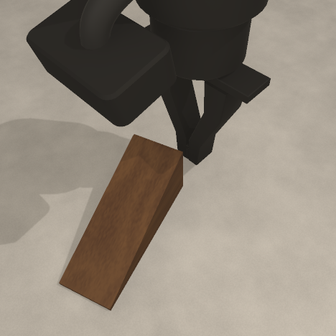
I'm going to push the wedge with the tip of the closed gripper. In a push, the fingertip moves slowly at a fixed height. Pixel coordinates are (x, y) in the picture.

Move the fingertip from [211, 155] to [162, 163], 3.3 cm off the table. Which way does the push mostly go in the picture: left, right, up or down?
left

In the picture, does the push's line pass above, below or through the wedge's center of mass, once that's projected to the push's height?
Above it

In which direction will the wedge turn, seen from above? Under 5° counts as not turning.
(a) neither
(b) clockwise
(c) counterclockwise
c
